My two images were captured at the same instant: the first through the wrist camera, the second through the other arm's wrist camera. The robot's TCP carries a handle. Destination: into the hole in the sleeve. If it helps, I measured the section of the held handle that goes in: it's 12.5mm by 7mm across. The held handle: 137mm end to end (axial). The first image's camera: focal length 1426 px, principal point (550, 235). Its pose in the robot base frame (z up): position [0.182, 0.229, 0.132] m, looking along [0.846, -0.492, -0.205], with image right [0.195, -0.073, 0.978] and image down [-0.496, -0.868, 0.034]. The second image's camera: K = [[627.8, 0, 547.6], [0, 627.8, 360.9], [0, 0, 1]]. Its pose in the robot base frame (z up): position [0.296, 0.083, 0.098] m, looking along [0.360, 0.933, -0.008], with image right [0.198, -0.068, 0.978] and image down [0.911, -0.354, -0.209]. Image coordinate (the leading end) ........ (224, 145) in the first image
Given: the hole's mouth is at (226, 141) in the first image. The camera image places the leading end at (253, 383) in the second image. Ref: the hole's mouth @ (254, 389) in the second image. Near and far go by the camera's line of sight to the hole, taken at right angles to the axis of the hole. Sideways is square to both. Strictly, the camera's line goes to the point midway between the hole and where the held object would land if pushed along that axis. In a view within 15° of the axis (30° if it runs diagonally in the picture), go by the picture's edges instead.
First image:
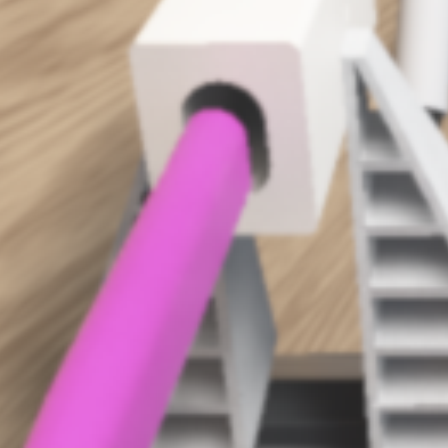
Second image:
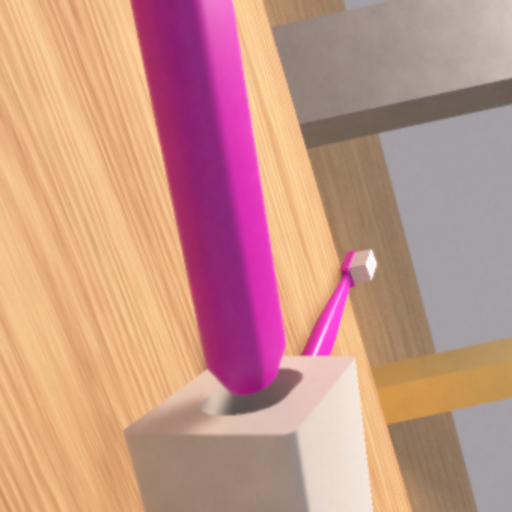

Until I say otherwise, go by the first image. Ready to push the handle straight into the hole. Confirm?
Yes. It's lined up and straight, so slide it straight in.
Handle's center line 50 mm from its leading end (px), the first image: (111, 399)
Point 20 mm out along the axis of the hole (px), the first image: (189, 224)
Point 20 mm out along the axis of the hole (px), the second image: (226, 233)
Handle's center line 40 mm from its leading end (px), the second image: (190, 34)
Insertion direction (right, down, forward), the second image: [0.00, 0.93, 0.35]
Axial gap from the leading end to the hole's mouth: 0.9 mm
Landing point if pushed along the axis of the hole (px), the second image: (254, 389)
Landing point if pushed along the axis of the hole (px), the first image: (226, 141)
